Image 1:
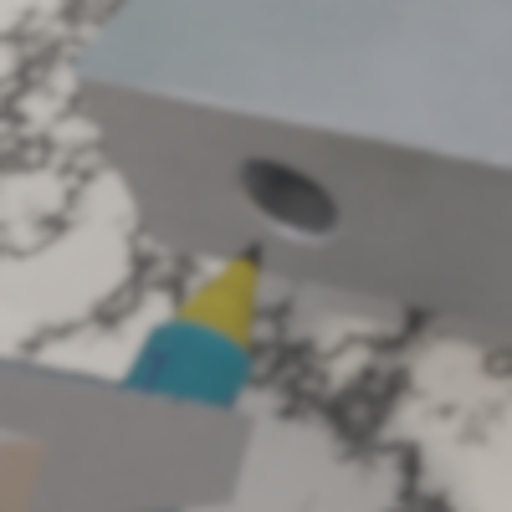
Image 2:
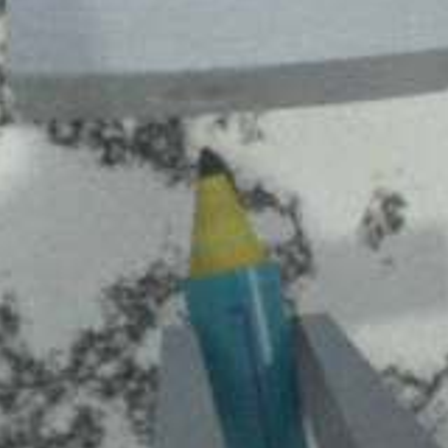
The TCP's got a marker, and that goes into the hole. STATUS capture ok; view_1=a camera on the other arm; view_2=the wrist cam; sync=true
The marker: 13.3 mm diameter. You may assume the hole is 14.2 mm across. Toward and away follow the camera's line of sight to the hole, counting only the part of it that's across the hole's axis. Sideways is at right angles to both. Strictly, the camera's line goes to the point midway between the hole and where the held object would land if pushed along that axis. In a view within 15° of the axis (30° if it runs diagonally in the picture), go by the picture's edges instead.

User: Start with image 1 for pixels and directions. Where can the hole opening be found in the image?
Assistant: (287, 201)

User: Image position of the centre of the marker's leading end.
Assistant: (258, 244)

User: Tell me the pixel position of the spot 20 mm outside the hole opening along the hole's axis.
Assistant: (205, 315)

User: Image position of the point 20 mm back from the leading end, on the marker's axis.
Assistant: (193, 366)

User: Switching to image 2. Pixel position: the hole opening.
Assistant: (202, 96)

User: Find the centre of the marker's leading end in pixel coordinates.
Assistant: (205, 147)

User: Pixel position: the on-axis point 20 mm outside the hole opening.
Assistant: (210, 233)

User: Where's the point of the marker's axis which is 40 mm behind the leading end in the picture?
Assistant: (254, 415)

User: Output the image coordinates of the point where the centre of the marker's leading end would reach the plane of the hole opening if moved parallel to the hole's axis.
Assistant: (202, 96)

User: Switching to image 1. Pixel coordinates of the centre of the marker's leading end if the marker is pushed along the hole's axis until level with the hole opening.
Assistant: (287, 203)

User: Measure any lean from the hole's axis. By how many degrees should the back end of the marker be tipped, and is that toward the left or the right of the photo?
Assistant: 6.3°, toward the left.

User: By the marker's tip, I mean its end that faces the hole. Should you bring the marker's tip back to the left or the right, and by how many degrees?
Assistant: The right, 6.3°

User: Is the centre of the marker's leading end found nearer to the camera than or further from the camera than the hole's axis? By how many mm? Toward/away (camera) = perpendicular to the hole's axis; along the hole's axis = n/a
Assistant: further, 0.3 mm

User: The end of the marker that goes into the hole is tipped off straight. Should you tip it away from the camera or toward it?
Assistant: toward

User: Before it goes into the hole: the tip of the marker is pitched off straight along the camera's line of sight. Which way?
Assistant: Away from the lens
